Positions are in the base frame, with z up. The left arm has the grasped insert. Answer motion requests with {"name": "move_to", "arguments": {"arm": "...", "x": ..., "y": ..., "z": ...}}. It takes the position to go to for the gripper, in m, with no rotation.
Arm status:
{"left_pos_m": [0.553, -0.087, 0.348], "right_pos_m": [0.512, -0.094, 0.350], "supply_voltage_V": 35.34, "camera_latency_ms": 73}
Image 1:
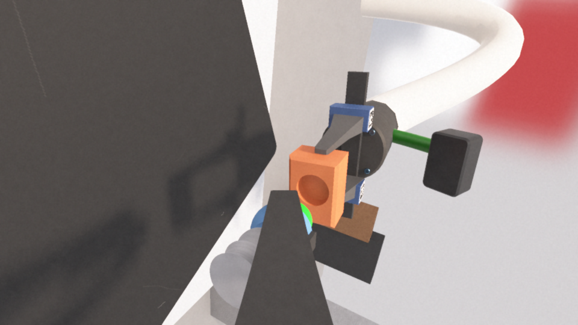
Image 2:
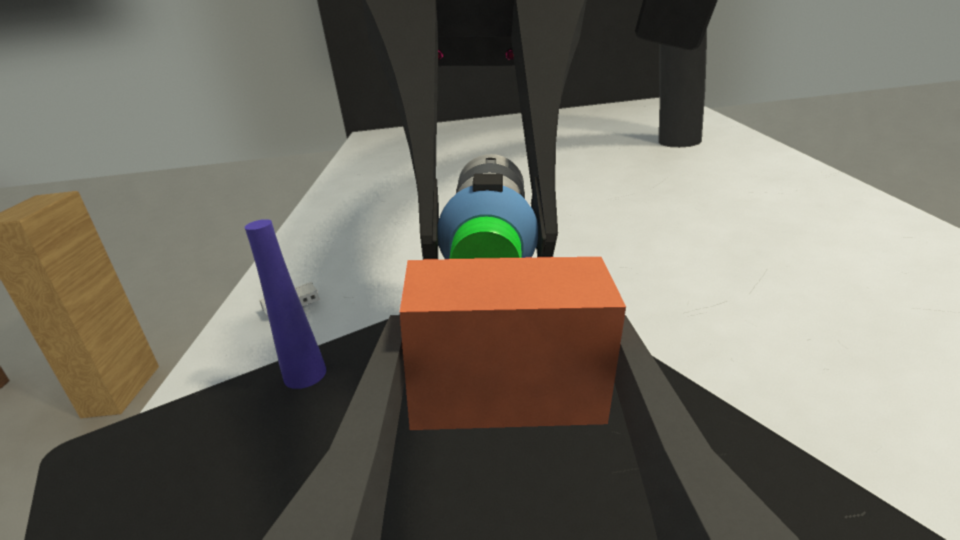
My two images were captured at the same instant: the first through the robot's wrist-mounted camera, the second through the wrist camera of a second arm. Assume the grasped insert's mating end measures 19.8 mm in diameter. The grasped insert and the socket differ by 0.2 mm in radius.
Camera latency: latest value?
73 ms
